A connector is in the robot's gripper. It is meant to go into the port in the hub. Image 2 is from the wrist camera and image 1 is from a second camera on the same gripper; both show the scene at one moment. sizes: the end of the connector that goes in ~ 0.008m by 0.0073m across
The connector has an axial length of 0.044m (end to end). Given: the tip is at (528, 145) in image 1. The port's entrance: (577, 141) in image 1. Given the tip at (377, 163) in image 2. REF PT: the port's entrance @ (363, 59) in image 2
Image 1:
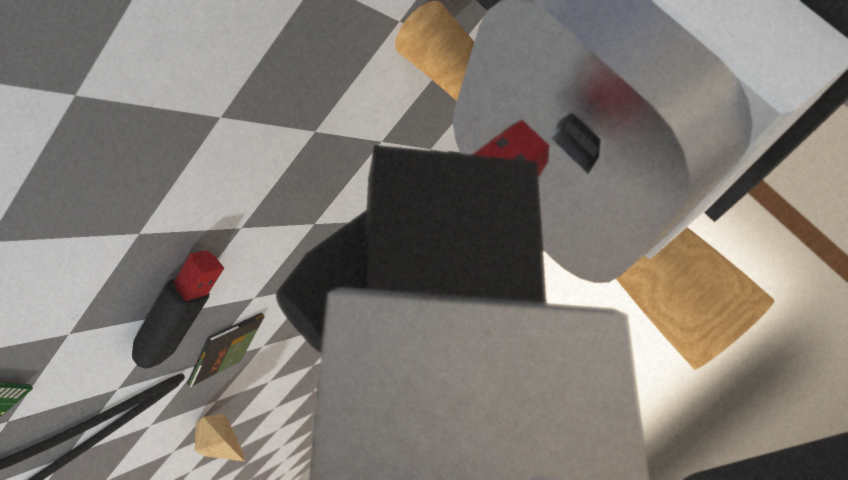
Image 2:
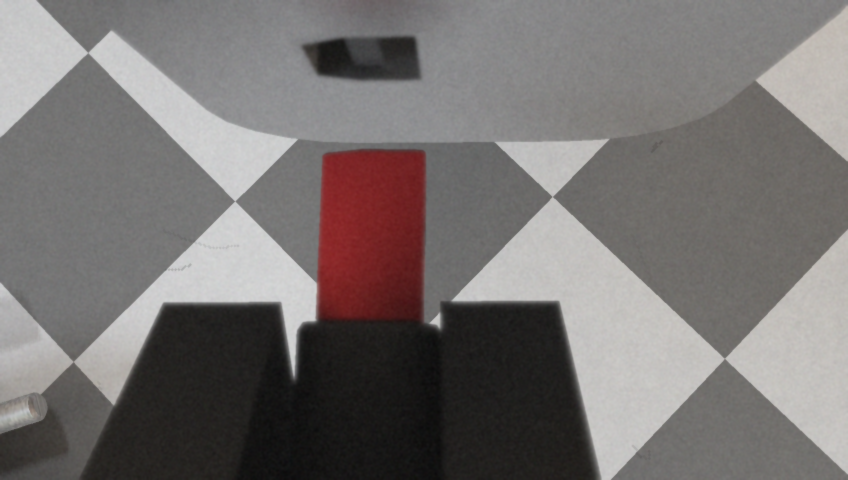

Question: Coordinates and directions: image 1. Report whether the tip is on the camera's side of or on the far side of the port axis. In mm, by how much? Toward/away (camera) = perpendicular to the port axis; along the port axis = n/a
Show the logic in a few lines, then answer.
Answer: Image 1: tip at (528, 145), port at (577, 141)
Image 2: tip at (377, 163), port at (363, 59)
Let g be the gap along the axis, d the offset away from image 1's camera, and s the offset downward in image 1
s ≈ -3.7 mm
In image 1 it looks 6.1 mm out along the axis: 0.78 g + 0.62 d + 0.01 s = 6.1
In image 2 it looks 1.1 mm across the axis (right is positive): 0.98 d + 0.17 s = 1.1
Solving: g = 6.5 mm, d = 1.8 mm
Answer: Far side, 1.8 mm

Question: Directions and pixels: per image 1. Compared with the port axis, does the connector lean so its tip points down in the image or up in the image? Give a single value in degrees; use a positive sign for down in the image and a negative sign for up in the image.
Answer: -3

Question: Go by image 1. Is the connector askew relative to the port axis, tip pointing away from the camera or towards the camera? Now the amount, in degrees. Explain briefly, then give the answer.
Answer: If it were straight, the connector would be seen about 55° from end-on
It's seen about 53° from end-on
Its back end leans 55 - 53 = 2° towards the camera, so its tip points away from the camera
Answer: Away, 2°

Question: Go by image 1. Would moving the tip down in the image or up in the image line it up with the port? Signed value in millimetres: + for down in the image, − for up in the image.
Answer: 3.7
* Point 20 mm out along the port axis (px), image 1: (483, 208)
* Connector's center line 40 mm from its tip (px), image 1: (323, 304)
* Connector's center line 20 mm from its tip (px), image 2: (368, 440)
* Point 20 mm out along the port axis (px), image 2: (359, 348)
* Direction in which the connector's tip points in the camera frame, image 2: [0.02, -0.99, 0.16]
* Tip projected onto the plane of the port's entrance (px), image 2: (378, 79)
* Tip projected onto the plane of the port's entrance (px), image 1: (557, 125)
